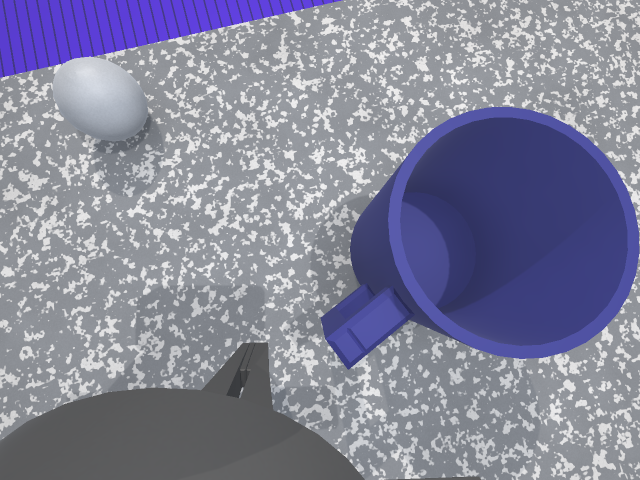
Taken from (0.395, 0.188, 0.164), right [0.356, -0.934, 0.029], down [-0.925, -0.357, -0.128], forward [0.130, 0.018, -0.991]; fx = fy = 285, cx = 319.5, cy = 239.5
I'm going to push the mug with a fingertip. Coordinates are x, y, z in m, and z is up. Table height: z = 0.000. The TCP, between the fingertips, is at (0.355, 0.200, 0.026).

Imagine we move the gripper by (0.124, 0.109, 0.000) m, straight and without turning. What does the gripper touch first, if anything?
Nothing
